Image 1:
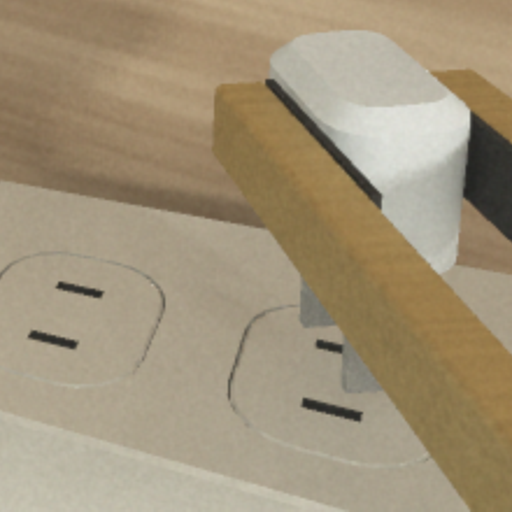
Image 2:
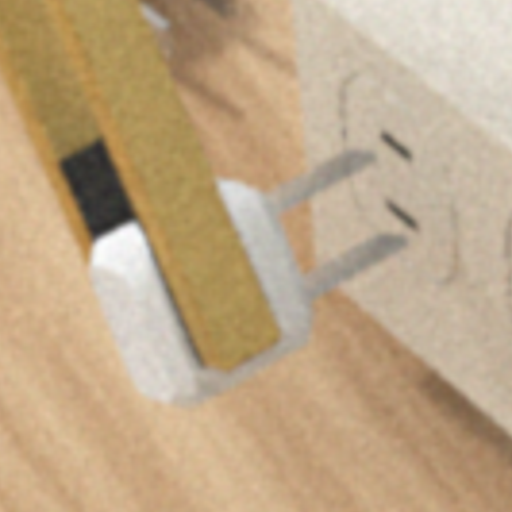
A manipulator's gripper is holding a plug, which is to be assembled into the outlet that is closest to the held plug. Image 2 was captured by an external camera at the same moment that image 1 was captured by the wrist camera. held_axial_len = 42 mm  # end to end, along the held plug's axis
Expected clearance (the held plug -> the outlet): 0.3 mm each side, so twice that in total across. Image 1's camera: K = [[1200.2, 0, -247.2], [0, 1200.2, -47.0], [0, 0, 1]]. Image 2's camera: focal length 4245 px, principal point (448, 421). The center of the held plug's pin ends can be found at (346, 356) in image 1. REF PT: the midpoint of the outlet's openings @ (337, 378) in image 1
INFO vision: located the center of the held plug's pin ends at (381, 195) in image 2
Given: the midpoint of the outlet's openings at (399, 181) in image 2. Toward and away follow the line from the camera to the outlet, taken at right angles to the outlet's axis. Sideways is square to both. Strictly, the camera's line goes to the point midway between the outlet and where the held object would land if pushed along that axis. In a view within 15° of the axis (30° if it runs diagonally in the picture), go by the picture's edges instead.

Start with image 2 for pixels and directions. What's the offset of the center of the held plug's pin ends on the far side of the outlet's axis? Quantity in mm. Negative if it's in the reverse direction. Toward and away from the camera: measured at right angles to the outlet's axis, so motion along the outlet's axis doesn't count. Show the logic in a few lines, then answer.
Image 2: tip at (381, 195), outlet at (399, 181)
Image 1: tip at (346, 356), outlet at (337, 378)
Let g be the gap along the axis, d the offset away from image 2's camera, and s the offset downward in image 2
s ≈ 0.5 mm
In image 2 it looks 3.0 mm out along the axis: 0.91 g + 0.43 d = 3.0
In image 1 it looks 0.8 mm across the axis (right is positive): 0.72 d - 0.7 s = 0.8
Solving: g = 2.5 mm, d = 1.6 mm
Answer: 1.6

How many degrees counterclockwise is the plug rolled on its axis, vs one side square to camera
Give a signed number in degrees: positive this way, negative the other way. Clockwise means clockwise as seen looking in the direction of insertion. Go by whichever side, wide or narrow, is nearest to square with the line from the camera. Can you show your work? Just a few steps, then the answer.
Across its tip, its midline runs from (363, 148) to (399, 242)
Square to the camera, that would run from (356, 149) to (406, 241)
So it's rolled about 19° clockwise
Answer: -19

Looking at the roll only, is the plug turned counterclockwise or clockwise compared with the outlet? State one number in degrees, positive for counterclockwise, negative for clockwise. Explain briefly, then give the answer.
Across its tip, its midline runs from (363, 148) to (399, 242)
Matched to the outlet, that would run from (379, 156) to (383, 234)
So it's rolled about 30° counterclockwise
Answer: 30
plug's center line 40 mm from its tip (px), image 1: (364, 79)
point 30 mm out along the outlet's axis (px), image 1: (350, 174)
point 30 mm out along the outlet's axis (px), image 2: (221, 284)
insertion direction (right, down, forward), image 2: [0.78, -0.48, 0.41]
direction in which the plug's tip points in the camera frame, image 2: [0.78, -0.46, 0.42]
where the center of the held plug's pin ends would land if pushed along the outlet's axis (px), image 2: (396, 186)
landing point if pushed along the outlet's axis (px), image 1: (345, 372)

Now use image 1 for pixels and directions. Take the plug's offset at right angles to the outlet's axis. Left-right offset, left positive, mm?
-0.8 mm

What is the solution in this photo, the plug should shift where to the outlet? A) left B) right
A
